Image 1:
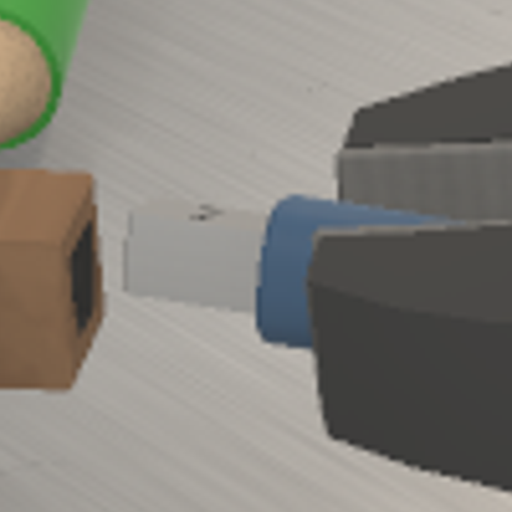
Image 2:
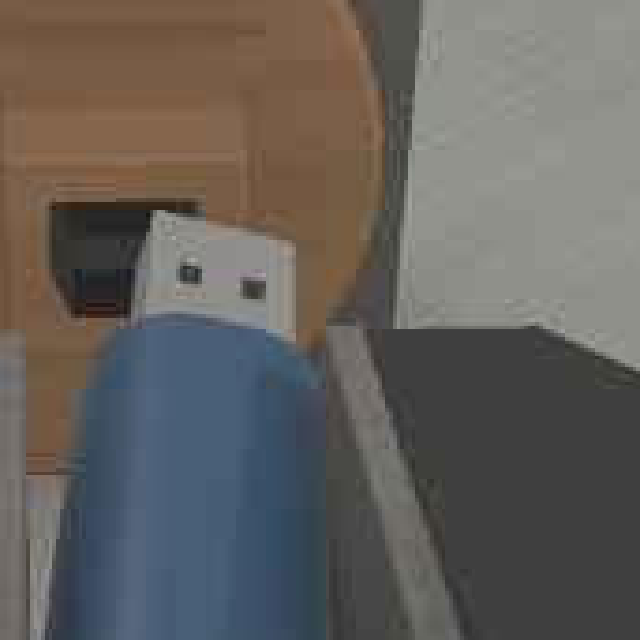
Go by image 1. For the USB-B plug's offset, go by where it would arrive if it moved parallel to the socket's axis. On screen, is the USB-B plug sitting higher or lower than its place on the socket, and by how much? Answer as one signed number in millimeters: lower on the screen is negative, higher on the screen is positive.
+3.1 mm
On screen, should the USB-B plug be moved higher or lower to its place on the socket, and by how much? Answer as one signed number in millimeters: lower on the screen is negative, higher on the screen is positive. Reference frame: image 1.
-3.1 mm
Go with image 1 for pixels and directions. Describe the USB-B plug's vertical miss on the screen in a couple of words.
Too far up
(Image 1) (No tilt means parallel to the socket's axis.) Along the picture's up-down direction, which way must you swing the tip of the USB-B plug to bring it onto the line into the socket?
Downward
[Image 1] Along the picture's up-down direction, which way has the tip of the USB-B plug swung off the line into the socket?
Upward
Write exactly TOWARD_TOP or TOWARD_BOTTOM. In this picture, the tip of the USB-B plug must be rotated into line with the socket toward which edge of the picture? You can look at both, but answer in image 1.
TOWARD_BOTTOM
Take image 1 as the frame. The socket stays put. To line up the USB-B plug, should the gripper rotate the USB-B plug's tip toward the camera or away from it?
Rotate the tip 2° toward the camera.
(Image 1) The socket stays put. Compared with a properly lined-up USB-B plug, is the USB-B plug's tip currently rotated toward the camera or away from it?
The tip is rotated 2° away from the camera.
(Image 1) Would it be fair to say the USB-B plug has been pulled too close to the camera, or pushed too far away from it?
pushed
